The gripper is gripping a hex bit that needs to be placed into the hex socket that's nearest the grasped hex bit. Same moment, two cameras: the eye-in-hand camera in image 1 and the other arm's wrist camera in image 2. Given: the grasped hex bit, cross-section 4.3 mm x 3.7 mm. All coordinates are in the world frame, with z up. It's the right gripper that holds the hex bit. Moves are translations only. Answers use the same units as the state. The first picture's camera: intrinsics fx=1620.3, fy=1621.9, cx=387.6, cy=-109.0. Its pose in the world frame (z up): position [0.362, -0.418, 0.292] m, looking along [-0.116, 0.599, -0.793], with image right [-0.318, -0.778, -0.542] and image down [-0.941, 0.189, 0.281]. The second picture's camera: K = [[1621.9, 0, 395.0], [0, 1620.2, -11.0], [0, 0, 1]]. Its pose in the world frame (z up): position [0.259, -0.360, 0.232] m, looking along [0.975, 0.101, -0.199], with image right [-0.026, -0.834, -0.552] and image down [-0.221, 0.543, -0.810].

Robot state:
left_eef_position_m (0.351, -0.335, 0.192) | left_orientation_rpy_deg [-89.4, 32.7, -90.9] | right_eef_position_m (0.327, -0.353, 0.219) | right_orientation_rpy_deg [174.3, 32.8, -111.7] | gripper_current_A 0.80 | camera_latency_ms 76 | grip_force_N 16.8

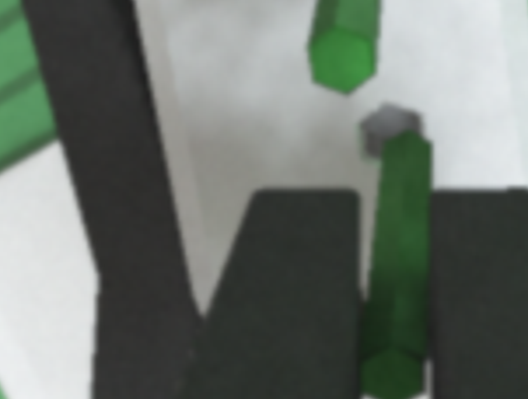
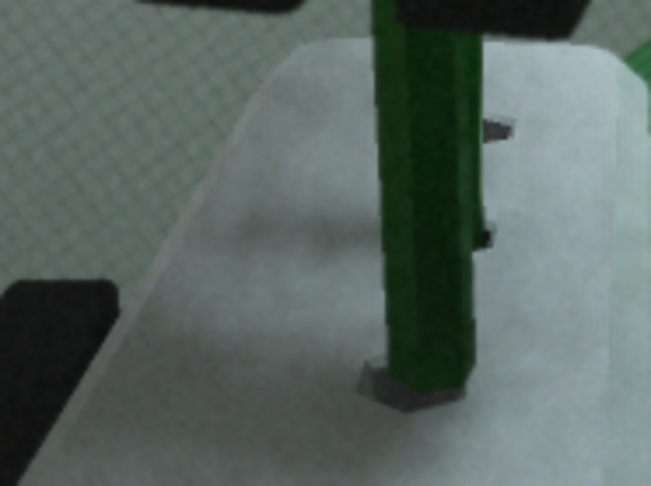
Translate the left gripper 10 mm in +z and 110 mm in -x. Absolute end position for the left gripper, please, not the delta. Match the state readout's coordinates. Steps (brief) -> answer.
Now at (0.351, -0.335, 0.192)
Move by (-0.110, 0.000, 0.010)
x: 0.351 - 0.110 = 0.241
y: -0.335 + 0.000 = -0.335
z: 0.192 + 0.010 = 0.202
=> (0.241, -0.335, 0.202)
